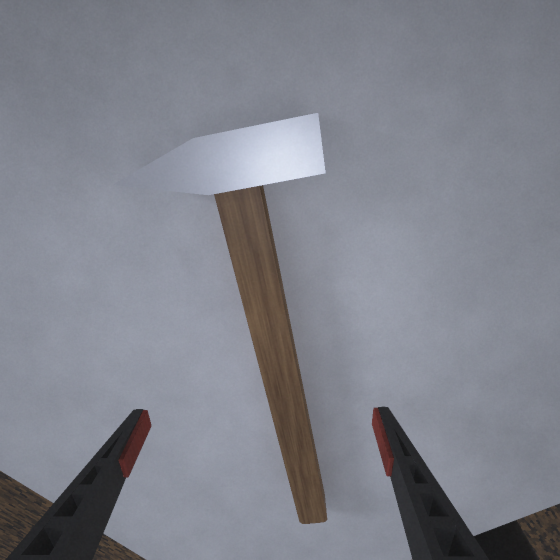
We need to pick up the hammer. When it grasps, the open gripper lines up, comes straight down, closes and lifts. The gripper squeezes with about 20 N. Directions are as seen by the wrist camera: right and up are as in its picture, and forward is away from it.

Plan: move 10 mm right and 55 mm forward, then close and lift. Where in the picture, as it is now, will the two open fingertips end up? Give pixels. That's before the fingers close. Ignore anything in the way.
(205, 378) and (363, 376)

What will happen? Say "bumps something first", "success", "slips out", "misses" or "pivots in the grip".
pivots in the grip
